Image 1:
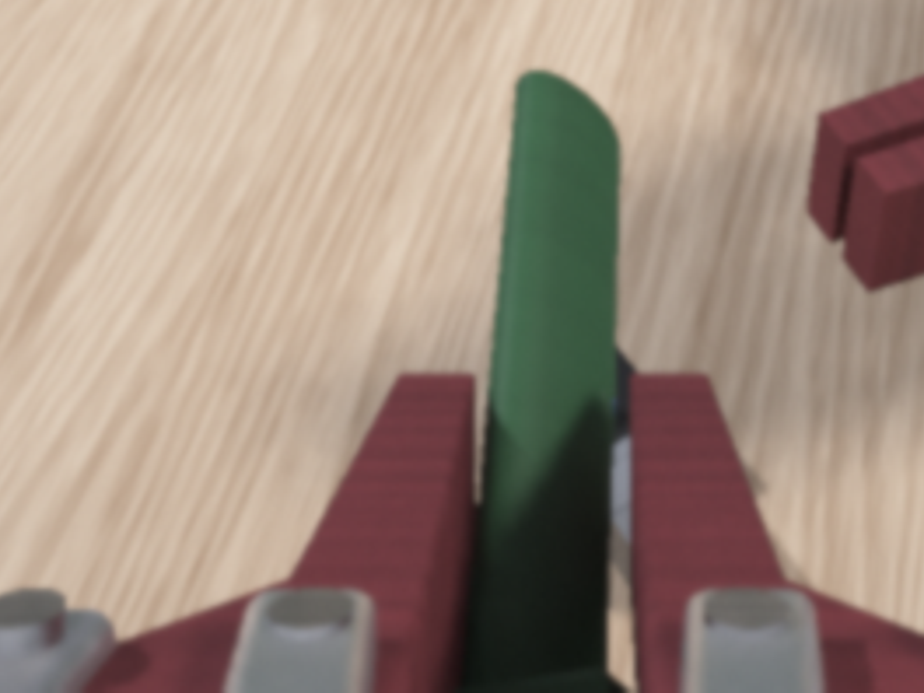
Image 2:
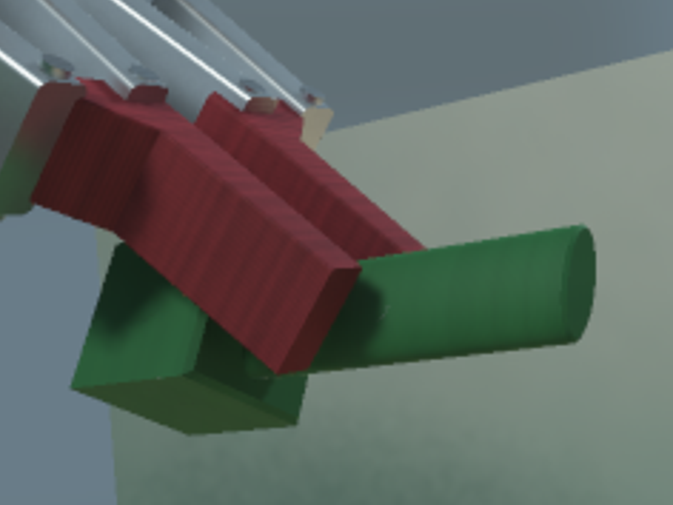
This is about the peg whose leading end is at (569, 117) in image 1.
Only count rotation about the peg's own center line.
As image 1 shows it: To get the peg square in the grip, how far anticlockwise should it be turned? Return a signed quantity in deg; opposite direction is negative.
-27
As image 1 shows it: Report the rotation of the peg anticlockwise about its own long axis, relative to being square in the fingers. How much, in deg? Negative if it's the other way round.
+27
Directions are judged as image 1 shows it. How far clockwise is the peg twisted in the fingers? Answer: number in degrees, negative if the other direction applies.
-27
